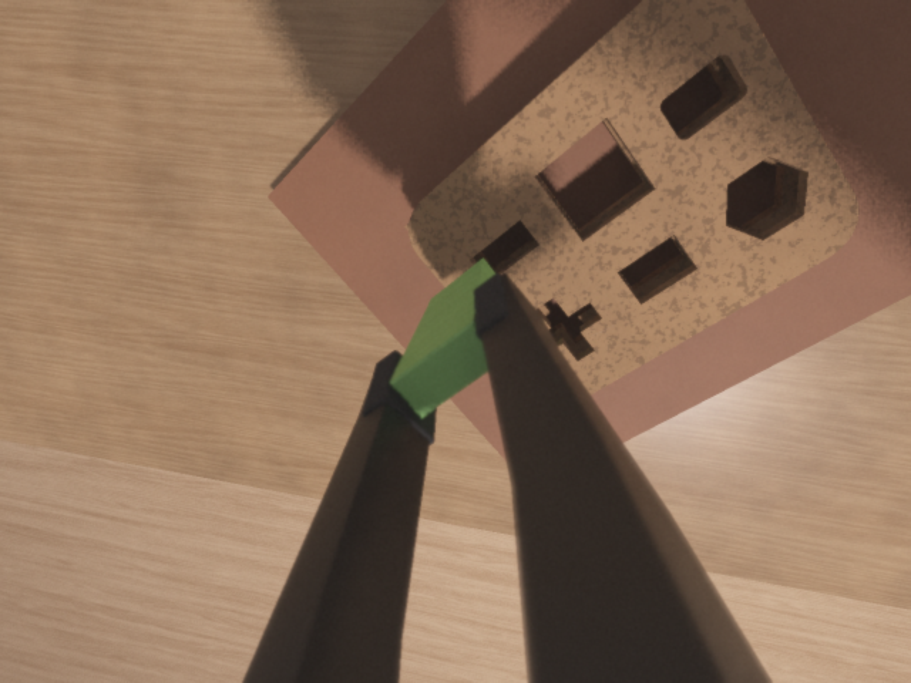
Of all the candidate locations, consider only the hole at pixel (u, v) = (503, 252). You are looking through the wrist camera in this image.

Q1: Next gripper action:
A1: Tilt the grasped part's rear end 3 degrees to the left and 5 degrees away from the viewer, pivoting on its leading end. Move the grasped part 9.0 mm to the right and 15.4 mm toward the viewer. Then slide it straight in.
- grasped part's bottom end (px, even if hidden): (466, 290)
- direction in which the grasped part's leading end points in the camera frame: [0.08, -0.35, 0.93]
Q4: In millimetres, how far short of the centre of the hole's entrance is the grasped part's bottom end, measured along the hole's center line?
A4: Unclear from nearly end-on: probably 20 to 43 mm. A look from the side would help.
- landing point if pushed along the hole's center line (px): (473, 275)
